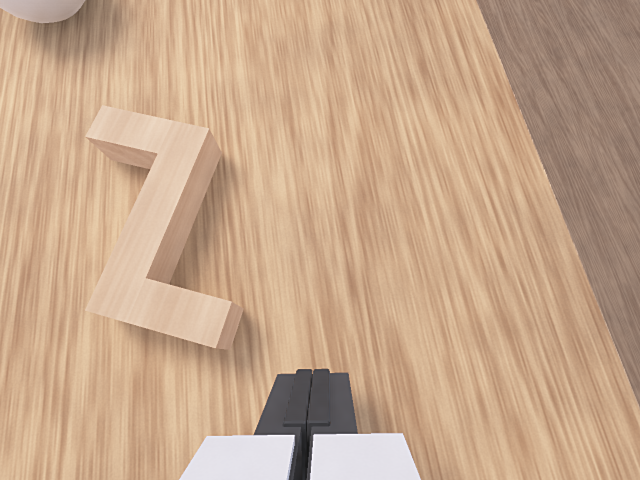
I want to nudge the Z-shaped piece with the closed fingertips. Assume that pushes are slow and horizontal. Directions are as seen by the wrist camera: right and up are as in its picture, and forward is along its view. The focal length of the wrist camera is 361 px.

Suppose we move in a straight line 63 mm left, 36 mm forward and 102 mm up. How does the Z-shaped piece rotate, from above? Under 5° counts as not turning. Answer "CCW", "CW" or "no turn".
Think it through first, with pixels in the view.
The push goes from [313, 392] to [188, 155].
In the view, it goes mostly up.
The center of mass is at [162, 220]. Projected to the push's height, it's at [158, 217].
The push's line passes right of the center of mass.
Pushing up, right of the center of mass, turns it counterclockwise.
Answer: CCW

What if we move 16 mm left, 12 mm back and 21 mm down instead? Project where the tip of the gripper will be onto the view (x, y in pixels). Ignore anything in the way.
[269, 465]

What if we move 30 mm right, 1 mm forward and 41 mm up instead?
[387, 288]

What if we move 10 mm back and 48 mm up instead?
[313, 273]
